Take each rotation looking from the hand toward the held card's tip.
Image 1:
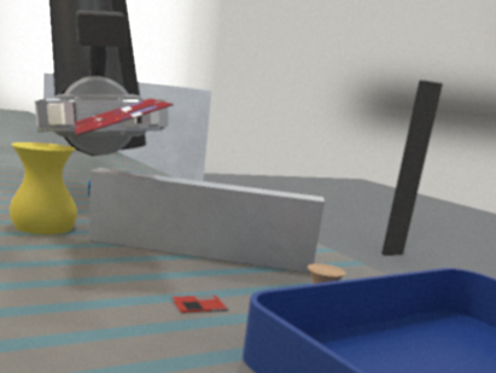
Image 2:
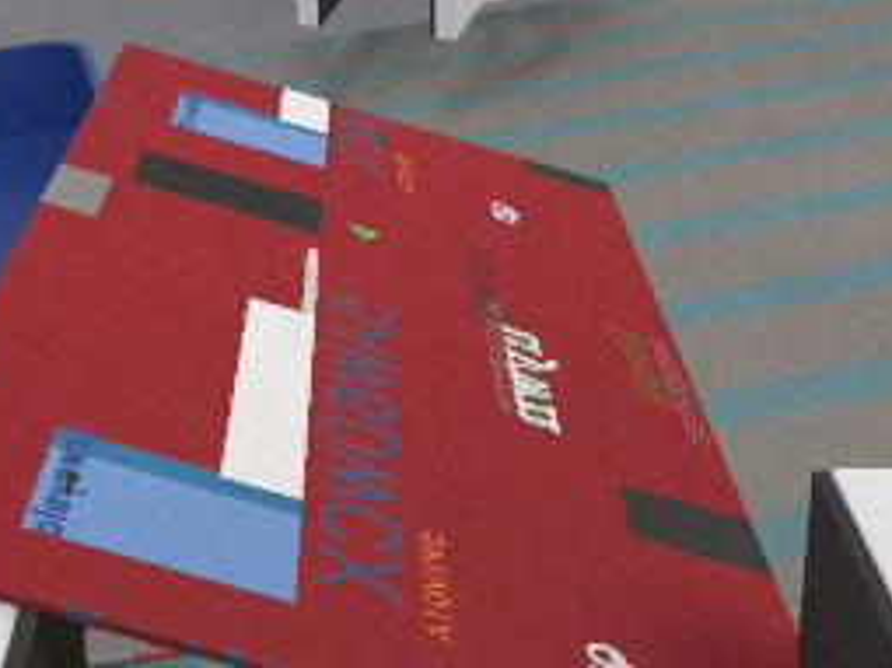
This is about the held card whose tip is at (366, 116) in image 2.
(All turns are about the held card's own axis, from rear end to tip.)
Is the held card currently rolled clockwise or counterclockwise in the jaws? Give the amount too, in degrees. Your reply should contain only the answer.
clockwise, 16.7°
